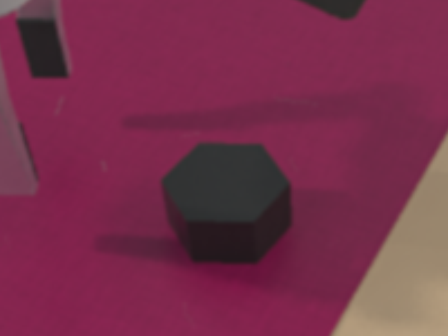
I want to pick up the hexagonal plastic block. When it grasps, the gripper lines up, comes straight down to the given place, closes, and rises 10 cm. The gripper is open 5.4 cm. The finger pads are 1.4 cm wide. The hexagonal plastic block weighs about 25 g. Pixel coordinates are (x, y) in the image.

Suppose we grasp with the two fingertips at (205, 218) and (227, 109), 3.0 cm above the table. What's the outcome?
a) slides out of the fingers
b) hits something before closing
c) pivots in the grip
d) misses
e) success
d
